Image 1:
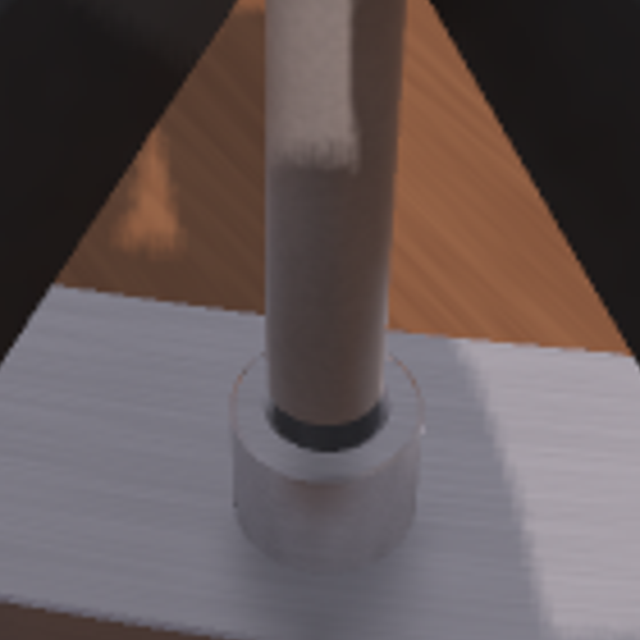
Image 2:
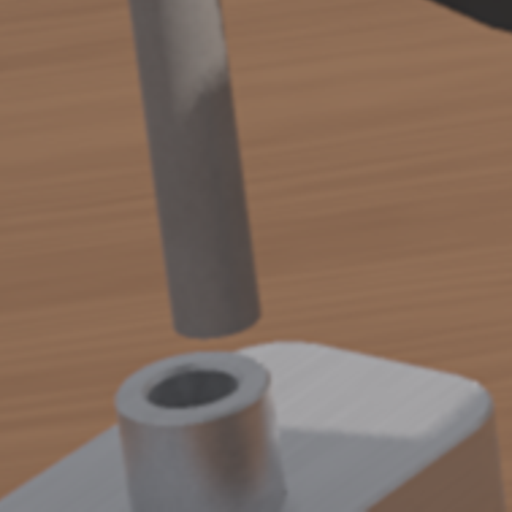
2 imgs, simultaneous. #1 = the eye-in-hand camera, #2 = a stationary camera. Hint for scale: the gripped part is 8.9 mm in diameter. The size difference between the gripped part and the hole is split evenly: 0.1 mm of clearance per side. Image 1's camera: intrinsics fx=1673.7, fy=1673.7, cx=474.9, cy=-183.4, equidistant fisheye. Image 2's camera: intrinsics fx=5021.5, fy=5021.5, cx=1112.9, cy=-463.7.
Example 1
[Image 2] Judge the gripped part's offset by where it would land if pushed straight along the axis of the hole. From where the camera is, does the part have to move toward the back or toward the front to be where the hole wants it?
back
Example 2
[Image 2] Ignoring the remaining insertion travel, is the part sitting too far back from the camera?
No.
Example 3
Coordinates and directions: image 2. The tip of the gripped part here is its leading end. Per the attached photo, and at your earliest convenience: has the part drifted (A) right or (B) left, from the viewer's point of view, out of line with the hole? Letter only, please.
A
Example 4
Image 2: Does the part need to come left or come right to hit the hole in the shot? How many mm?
Left, 3 mm
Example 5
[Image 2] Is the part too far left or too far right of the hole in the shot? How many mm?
Right, 3 mm
